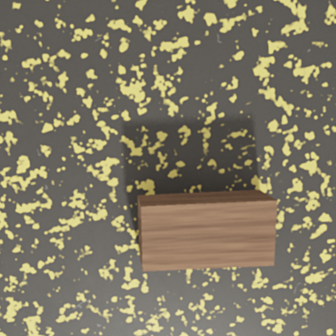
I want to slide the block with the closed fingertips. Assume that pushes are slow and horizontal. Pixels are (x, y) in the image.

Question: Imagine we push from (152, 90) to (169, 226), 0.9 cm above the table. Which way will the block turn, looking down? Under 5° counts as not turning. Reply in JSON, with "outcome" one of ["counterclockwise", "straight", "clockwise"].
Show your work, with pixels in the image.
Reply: In the image, it goes mostly down.
The center of mass is at (203, 229).
The push's line passes left of the center of mass.
Pushing down, left of the center of mass, turns it counterclockwise.
Answer: {"outcome": "counterclockwise"}
